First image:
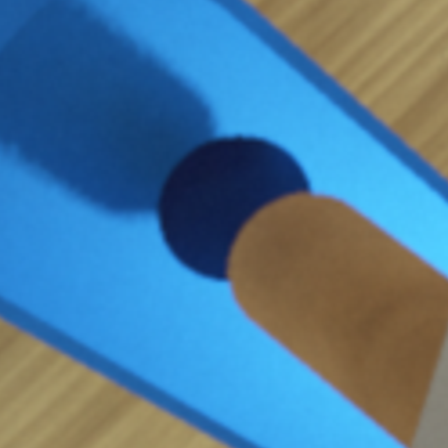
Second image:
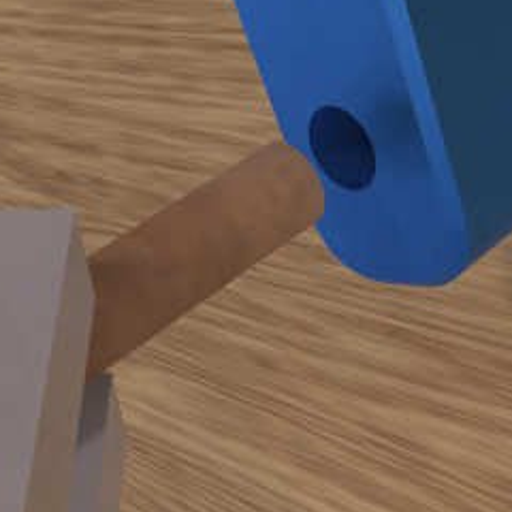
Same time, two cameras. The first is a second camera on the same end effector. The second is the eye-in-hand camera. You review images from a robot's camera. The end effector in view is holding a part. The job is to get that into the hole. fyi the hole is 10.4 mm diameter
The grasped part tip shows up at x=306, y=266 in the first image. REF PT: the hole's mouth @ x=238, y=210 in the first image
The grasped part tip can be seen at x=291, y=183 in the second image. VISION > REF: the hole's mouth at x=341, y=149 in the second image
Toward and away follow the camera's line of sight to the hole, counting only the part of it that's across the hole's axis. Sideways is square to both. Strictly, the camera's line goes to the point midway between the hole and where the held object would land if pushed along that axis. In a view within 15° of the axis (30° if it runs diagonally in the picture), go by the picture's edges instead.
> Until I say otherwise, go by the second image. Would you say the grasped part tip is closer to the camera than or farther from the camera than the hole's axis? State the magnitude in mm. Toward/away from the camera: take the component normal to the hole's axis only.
0.1 mm closer

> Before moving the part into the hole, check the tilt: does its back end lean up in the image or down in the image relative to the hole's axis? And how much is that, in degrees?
0°
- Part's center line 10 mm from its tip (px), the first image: x=392, y=333
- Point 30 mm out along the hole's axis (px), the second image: x=145, y=277
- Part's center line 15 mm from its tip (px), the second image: x=193, y=249
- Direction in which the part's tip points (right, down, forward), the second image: [0.66, -0.58, 0.49]
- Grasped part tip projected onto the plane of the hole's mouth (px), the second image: x=342, y=149
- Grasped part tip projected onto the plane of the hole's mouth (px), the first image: x=235, y=211
